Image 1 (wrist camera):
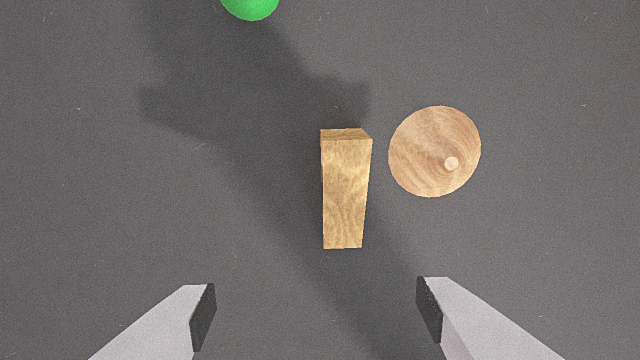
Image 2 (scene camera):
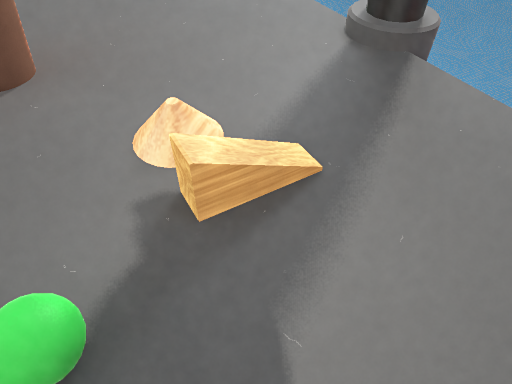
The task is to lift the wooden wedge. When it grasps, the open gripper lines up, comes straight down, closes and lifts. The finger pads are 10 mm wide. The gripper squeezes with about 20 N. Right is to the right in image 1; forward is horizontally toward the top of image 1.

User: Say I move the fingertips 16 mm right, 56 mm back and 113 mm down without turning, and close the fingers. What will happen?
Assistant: The fingers miss it, and close on air.

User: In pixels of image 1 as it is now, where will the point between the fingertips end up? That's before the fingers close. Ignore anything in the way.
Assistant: (338, 264)
